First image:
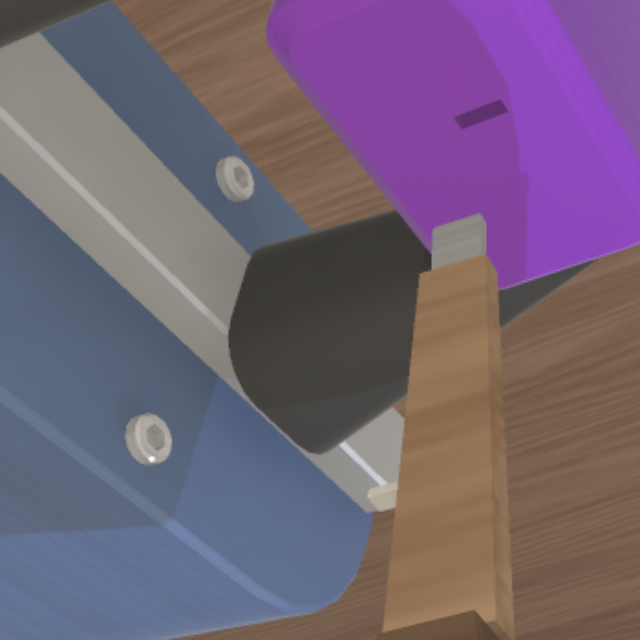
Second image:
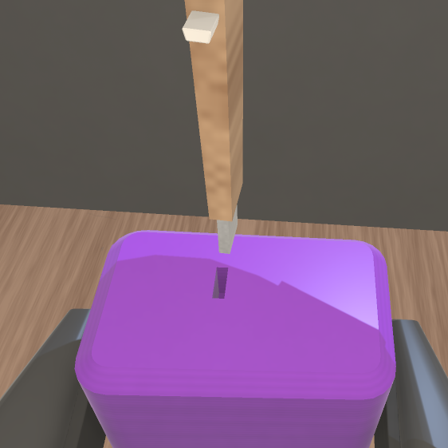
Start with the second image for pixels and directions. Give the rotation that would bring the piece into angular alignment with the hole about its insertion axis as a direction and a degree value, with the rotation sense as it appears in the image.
anticlockwise 5.1 deg
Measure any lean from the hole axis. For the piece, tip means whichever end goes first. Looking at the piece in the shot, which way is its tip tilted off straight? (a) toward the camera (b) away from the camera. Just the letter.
a
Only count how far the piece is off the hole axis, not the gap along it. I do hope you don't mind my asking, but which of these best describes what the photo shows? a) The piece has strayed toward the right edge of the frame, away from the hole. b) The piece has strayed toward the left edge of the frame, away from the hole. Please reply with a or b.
a
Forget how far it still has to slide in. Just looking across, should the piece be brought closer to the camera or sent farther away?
farther away
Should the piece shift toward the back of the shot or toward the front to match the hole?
Toward the back
